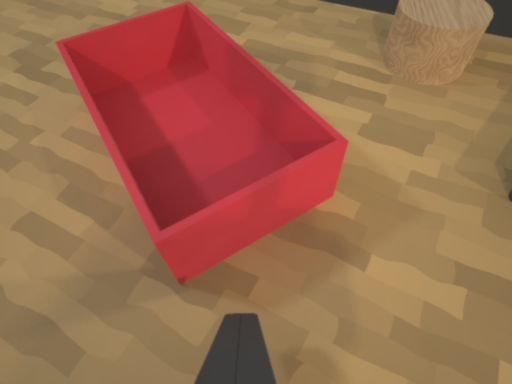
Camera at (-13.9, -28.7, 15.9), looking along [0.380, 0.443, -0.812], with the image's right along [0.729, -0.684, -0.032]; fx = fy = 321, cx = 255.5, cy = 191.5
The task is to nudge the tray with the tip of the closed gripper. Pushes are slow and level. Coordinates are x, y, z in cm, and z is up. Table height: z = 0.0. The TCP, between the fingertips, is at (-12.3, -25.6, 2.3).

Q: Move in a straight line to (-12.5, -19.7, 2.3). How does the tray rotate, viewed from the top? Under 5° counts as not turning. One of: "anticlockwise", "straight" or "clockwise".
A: clockwise
